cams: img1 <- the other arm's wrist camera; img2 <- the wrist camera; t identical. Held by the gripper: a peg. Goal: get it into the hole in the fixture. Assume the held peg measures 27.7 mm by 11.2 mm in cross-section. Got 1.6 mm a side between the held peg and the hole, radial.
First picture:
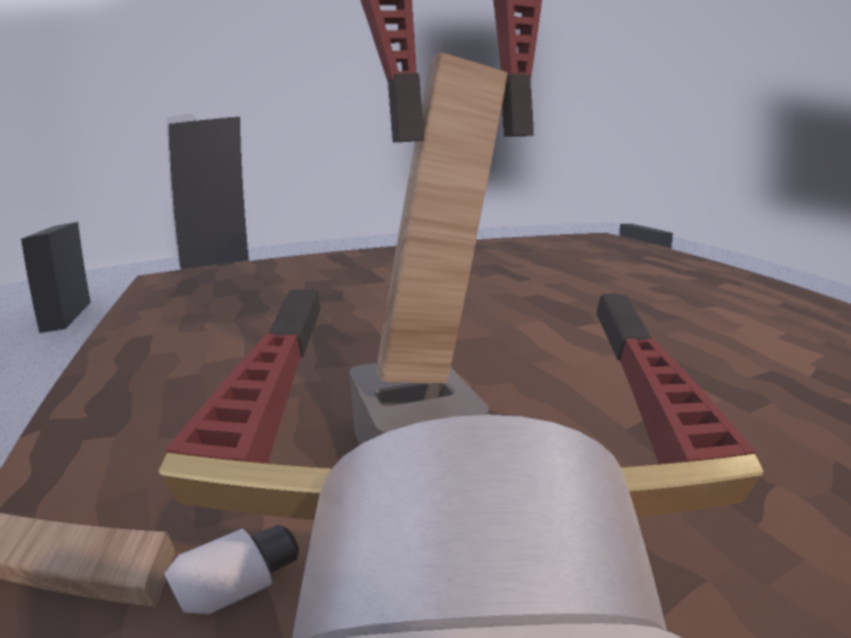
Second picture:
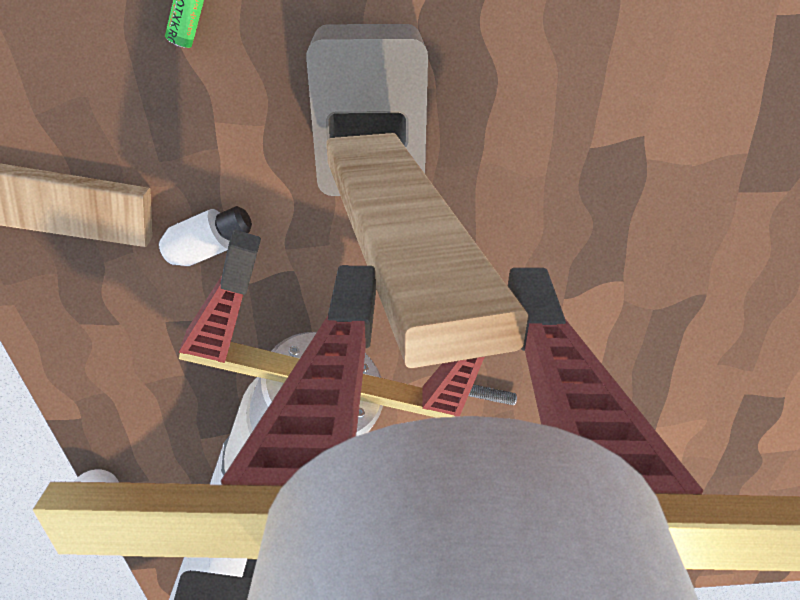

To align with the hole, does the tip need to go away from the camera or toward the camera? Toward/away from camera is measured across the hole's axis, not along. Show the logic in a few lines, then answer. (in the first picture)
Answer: The first picture: tip at [411, 376], hole at [414, 392]
The second picture: tip at [362, 149], hole at [367, 131]
Let g be the gap along the axis, d the offset away from the first picture's camera, and s the offset to the right in the first picture
s ≈ -0.8 mm
In the first picture it looks 6.2 mm out along the axis: 0.89 g + 0.46 d = 6.2
In the second picture it looks 6.8 mm out along the axis: 0.31 g - 0.92 d + 0.25 s = 6.8
Solving: g = 9.3 mm, d = -4.5 mm
Answer: away
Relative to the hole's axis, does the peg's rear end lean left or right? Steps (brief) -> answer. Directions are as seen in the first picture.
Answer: Tip at [411, 376]
50 mm back along its center line: [434, 253]
If it were straight, that would be at [409, 252]
The difference has a component of 25.4 px right
At about 2.71 px/mm, that's 25.4 / 2.71 = 9.4 mm
Its rear end leans asin(9.4 / 50) = 11° that way, so its tip points left
Answer: right
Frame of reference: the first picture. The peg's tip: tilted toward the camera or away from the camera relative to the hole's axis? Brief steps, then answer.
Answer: If it were straight, the peg would be seen about 64° from end-on
It's seen about 68° from end-on
Its rear end leans 68 - 64 = 4° away from the camera, so its tip points toward the camera
Answer: toward
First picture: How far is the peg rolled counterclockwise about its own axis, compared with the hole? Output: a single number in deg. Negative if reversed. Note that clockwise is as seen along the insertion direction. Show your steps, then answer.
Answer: Across its tip, its midline runs from [378, 375] to [443, 377]
Matched to the hole, that would run from [378, 375] to [443, 377]
So it's rolled about 0°
Answer: 0
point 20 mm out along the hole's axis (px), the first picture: [413, 347]
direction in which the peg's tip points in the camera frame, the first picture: [-0.18, 0.95, 0.26]
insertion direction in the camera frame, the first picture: [0.01, 0.95, 0.33]
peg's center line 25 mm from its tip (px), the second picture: [375, 173]
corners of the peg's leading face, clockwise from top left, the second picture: [325, 138], [396, 132], [397, 160], [328, 166]
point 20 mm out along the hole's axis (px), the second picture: [367, 149]
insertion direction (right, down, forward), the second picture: [-0.04, -0.56, 0.82]
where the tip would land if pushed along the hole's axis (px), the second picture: [362, 141]
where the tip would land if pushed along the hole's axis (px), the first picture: [412, 397]
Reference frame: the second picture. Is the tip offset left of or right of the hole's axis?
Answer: left
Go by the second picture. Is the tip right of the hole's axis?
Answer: no
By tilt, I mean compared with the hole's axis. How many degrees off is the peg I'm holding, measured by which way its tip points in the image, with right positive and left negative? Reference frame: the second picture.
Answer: -11°
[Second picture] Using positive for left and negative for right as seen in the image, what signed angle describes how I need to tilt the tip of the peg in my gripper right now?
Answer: -11°
